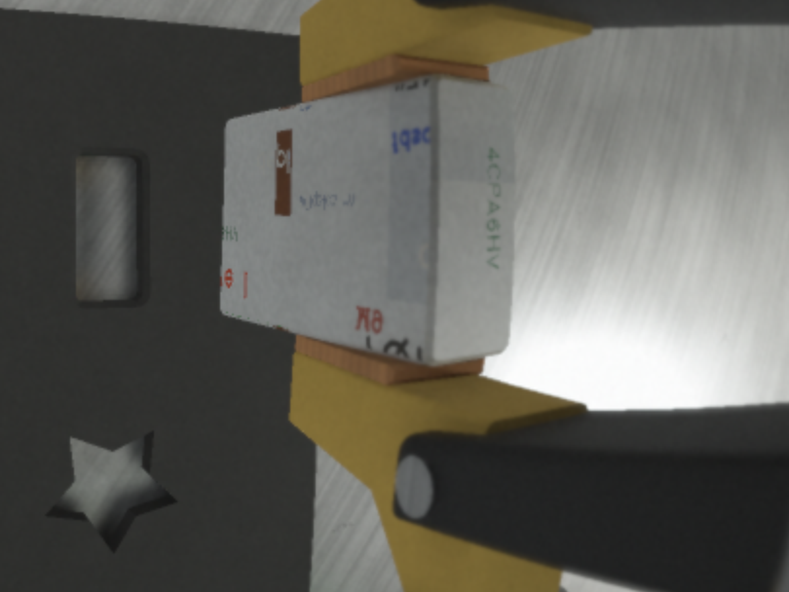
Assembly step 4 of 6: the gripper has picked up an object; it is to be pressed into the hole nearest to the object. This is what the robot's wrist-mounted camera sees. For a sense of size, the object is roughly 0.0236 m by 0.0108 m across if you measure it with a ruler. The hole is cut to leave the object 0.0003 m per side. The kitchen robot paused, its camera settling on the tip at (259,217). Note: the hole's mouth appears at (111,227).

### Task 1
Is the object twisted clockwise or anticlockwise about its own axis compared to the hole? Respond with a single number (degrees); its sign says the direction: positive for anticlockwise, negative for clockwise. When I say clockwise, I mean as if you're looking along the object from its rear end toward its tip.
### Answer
-1
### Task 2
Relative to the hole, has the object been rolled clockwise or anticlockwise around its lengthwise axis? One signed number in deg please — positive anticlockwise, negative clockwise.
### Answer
-1
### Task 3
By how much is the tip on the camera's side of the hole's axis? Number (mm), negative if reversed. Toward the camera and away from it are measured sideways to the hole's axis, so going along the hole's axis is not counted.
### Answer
-8.6
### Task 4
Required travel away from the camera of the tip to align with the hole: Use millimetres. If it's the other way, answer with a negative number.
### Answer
-8.6
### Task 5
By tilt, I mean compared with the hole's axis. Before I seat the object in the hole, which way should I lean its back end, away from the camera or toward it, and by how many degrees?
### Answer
Toward the camera, by 3 degrees.
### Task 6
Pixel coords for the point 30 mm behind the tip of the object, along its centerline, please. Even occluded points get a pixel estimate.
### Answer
(433,219)
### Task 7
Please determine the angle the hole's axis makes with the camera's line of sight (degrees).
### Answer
16°
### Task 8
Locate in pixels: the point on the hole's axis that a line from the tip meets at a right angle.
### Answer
(194,222)
